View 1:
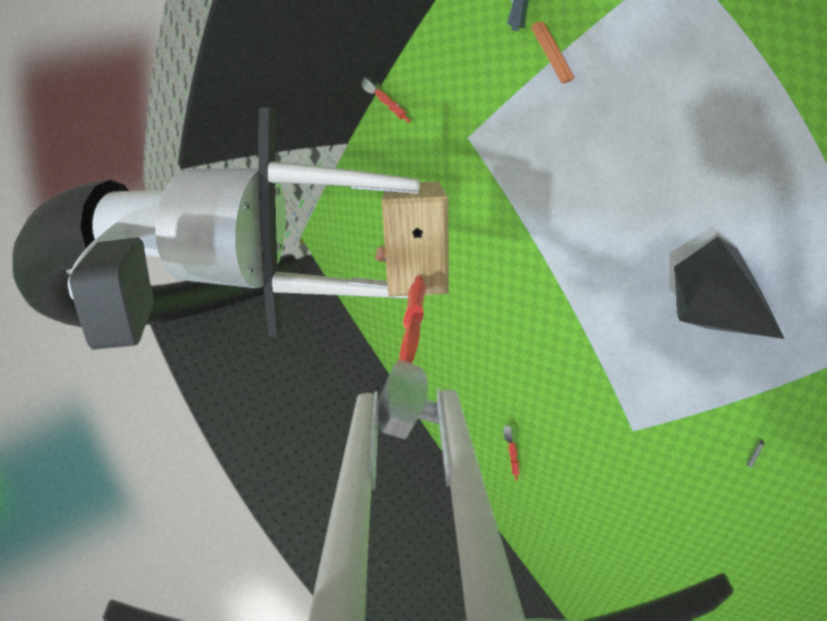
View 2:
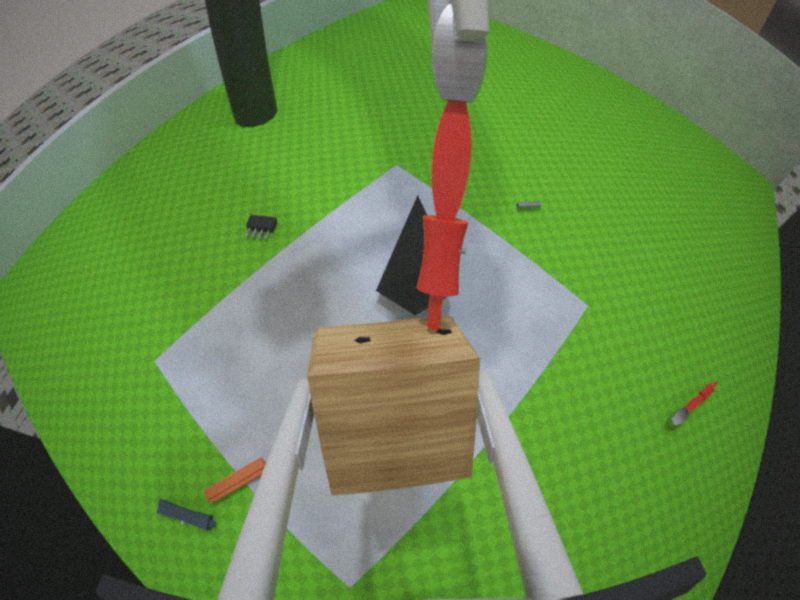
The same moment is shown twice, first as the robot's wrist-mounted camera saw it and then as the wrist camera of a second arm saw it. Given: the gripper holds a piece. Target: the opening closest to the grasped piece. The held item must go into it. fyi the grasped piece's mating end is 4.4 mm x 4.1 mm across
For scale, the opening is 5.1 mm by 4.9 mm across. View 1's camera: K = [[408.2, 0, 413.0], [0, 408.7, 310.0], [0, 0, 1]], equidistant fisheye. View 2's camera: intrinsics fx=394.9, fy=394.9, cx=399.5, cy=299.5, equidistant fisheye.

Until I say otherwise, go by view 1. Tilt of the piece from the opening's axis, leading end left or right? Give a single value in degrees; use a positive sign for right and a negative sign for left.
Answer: 6.3
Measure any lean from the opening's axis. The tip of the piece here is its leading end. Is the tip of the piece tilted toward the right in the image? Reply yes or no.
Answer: yes
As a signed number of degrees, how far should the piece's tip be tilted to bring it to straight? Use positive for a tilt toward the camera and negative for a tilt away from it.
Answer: -5.4°
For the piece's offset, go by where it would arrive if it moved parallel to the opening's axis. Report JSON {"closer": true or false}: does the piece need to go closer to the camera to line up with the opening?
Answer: {"closer": false}
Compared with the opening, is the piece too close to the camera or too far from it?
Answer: Too close
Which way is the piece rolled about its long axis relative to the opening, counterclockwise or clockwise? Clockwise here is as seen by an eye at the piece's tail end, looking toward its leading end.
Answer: Clockwise
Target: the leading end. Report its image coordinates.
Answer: (418,278)
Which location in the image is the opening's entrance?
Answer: (419,284)
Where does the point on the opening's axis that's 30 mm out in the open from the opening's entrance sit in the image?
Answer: (422,311)
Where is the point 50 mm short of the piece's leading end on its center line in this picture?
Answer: (410,340)
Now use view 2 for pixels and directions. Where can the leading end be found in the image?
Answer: (433,327)
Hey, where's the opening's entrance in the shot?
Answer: (444,331)
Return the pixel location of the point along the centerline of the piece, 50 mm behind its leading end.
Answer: (451,165)
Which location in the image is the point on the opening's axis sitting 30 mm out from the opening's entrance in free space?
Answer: (443,238)
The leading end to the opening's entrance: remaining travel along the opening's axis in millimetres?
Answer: 2 mm
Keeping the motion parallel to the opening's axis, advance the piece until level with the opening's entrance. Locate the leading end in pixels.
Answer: (433,333)
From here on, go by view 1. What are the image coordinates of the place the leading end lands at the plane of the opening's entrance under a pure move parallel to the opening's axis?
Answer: (418,277)
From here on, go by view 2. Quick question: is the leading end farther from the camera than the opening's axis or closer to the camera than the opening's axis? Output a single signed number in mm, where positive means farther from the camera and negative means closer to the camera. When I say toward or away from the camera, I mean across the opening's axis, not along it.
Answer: -1
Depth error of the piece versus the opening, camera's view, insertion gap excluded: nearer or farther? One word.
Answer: nearer
